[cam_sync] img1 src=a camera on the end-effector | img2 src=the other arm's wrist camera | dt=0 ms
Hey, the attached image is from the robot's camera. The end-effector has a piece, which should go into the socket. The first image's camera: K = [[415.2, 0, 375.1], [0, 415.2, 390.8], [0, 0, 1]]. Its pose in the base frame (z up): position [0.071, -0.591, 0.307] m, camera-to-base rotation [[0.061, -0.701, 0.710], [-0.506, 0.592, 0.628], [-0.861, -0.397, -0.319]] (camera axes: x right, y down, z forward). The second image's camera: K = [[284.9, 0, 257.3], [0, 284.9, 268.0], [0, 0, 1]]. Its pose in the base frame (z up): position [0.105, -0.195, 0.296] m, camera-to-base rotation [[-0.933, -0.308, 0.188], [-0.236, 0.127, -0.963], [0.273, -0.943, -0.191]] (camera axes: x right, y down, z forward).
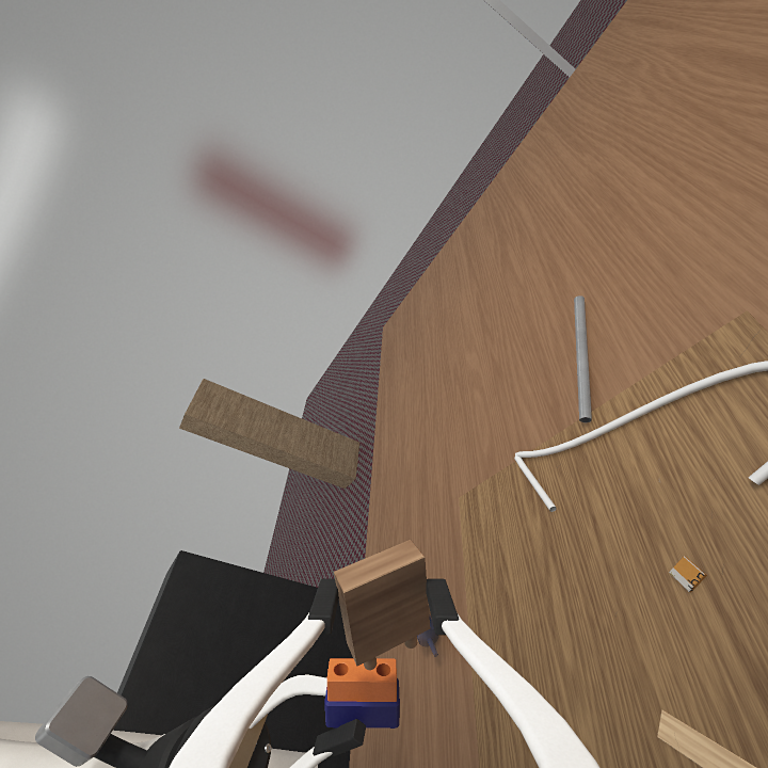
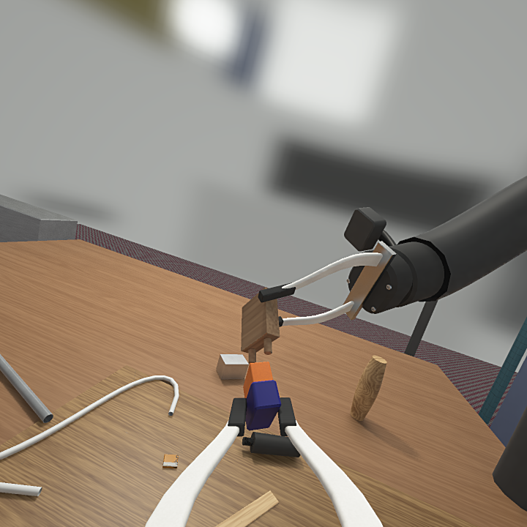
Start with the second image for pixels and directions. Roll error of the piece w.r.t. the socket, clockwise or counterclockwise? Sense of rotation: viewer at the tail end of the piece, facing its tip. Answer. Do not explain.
Counterclockwise
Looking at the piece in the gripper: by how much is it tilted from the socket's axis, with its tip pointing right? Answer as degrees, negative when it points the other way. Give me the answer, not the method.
-10
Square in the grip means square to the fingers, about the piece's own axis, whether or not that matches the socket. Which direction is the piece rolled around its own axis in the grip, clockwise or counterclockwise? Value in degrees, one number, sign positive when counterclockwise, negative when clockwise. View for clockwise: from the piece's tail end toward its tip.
25
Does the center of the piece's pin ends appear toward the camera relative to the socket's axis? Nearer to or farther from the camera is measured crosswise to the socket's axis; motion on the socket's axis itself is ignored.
No
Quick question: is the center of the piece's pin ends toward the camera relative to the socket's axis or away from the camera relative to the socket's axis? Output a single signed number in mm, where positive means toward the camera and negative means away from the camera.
-16.2
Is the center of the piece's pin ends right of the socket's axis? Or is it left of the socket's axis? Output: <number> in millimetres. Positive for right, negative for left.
5.4
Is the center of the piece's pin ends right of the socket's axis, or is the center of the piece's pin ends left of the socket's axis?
Right
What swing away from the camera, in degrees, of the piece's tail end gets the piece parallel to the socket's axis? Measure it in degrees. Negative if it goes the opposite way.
3
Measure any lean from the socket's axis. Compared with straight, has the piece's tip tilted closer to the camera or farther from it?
Farther from the camera.
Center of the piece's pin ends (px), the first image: (391, 653)
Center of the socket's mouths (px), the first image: (362, 669)
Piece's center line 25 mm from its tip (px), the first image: (386, 615)
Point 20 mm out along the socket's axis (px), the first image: (361, 636)
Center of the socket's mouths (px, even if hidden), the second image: (255, 374)
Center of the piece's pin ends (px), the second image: (259, 358)
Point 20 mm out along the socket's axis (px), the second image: (250, 348)
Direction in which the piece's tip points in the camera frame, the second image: [0.02, 0.75, -0.66]
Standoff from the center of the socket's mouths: 19.3 mm
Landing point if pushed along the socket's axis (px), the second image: (264, 382)
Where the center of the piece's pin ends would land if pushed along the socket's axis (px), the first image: (391, 686)
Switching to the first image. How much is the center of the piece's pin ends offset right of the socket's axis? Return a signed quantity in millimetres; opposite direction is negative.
14.1
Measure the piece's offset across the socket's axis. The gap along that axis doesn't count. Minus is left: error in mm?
14.1 mm
